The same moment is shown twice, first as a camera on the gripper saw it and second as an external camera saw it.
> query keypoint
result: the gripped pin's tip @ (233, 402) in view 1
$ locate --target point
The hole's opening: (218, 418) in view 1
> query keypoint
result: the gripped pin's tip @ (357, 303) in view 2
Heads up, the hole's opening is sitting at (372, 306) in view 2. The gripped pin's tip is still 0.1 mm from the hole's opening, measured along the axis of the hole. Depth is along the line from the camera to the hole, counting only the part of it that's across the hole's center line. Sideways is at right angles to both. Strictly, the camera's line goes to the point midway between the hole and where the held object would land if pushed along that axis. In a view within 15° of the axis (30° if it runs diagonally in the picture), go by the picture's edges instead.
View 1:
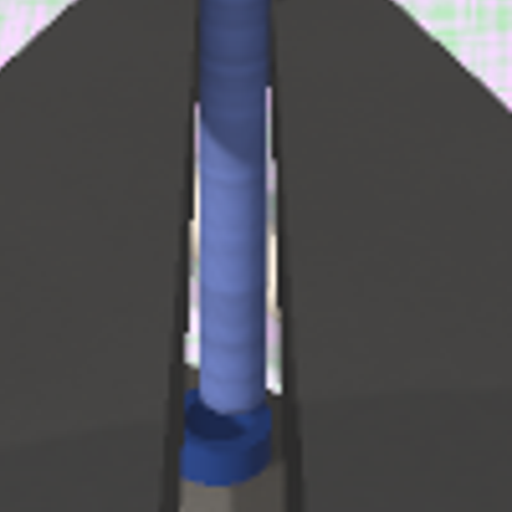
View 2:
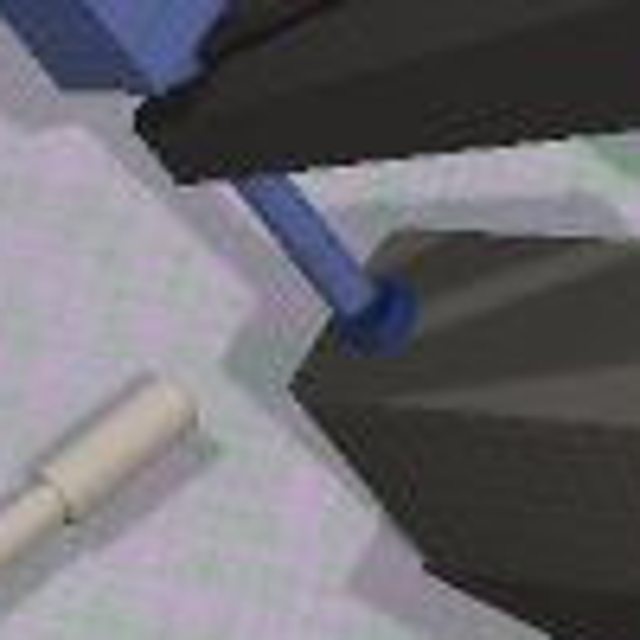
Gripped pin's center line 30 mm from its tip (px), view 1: (234, 86)
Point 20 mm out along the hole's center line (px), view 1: (219, 208)
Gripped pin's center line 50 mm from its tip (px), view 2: (134, 20)
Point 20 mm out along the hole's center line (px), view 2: (284, 195)
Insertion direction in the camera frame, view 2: [0.52, 0.66, 0.55]
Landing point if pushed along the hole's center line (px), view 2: (358, 304)
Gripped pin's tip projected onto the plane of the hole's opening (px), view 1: (233, 403)

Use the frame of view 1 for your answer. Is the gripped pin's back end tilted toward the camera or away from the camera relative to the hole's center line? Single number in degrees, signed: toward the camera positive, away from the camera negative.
0

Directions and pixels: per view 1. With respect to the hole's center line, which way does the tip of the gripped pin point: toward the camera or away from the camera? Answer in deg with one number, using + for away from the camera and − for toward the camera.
0
